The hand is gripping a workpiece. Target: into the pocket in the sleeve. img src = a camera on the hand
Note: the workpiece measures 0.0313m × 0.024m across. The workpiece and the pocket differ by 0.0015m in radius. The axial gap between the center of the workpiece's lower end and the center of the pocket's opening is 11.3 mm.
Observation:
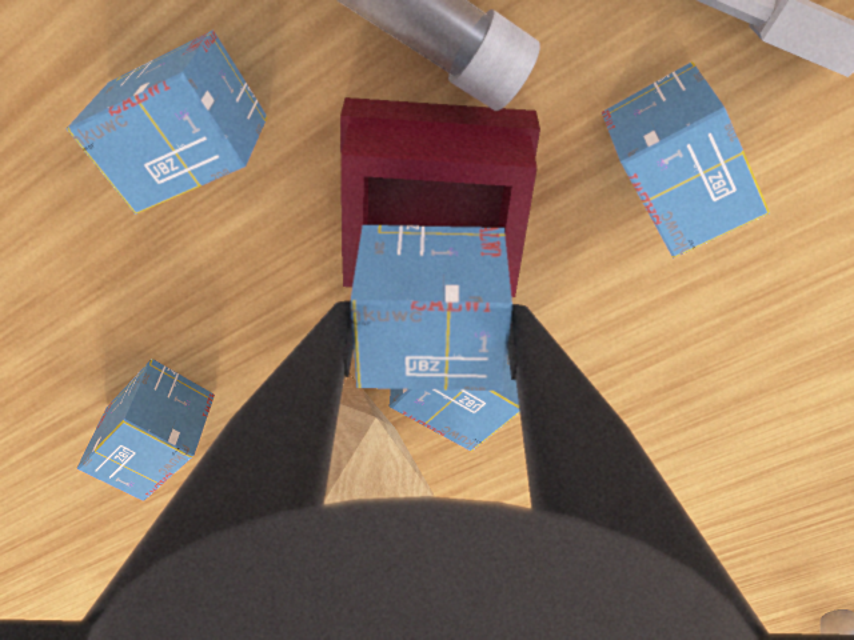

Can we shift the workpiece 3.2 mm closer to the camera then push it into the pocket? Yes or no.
No. Turn the workpiece 3° clockwise, as seen from its tail end. Then make that move, and push it straight in.
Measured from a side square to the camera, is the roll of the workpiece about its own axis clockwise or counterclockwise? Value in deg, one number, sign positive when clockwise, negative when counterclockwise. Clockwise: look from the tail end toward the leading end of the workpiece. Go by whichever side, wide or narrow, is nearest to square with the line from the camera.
0
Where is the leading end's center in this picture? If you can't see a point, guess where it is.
[432, 268]
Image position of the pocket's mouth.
[434, 230]
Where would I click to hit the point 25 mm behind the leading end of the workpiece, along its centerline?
[430, 339]
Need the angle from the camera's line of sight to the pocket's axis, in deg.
32°
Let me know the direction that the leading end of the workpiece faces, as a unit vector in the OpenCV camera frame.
[0.01, -0.63, 0.77]
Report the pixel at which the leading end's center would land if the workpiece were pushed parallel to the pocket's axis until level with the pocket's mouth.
[433, 242]
